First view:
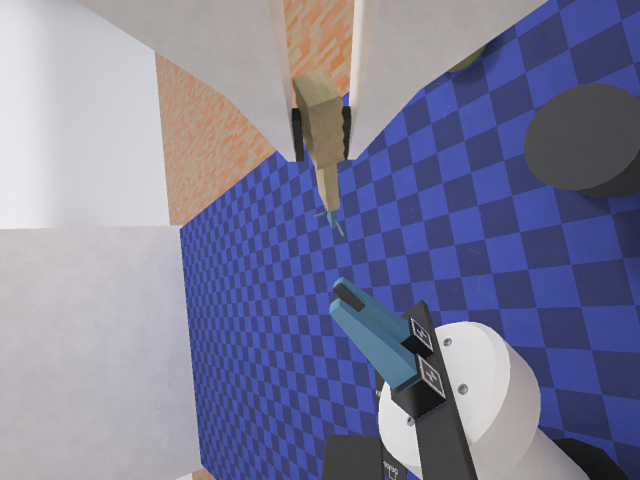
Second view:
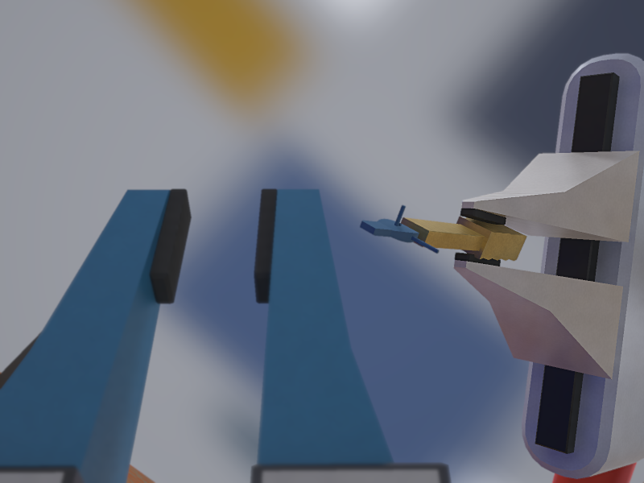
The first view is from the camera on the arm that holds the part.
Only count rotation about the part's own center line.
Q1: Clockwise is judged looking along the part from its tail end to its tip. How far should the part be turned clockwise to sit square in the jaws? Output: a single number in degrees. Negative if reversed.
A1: +20
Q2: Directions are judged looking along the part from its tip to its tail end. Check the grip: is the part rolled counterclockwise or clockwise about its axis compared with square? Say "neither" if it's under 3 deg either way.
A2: clockwise
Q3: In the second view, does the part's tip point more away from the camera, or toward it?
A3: toward
